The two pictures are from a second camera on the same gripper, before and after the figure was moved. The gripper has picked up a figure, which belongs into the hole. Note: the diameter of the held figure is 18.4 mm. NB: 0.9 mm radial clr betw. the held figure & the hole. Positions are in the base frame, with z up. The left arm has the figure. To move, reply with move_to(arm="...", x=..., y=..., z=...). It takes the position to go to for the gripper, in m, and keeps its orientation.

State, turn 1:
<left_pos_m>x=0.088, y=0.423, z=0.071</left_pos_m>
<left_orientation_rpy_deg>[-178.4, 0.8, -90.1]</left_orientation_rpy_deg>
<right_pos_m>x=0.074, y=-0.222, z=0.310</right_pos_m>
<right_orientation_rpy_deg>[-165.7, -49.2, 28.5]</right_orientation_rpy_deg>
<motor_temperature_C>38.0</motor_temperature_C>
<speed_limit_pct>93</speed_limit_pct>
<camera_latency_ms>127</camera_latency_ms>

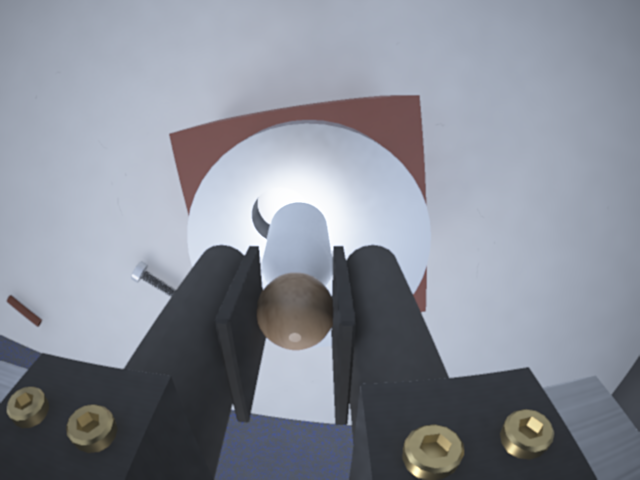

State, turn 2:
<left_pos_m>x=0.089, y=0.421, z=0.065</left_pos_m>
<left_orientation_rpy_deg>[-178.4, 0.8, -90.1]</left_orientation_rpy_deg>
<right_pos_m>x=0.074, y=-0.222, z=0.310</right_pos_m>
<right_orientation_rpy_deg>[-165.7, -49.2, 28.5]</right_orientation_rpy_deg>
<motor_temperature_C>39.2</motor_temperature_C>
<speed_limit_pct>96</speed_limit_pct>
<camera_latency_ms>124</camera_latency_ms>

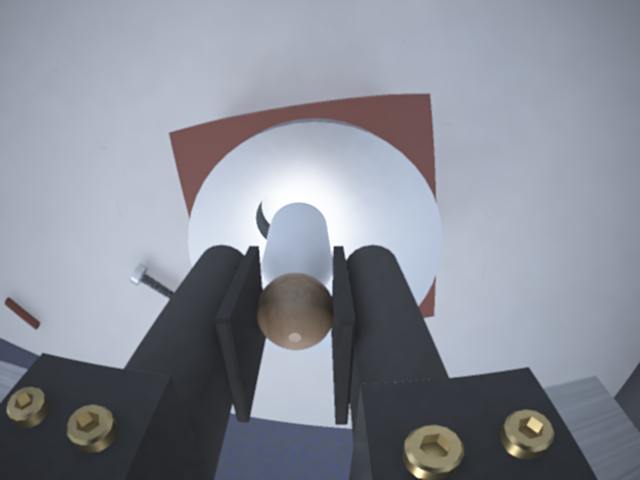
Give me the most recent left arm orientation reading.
[-178.4, 0.8, -90.1]
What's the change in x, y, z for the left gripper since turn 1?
x=0.001, y=-0.002, z=-0.006
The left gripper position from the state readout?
x=0.089, y=0.421, z=0.065
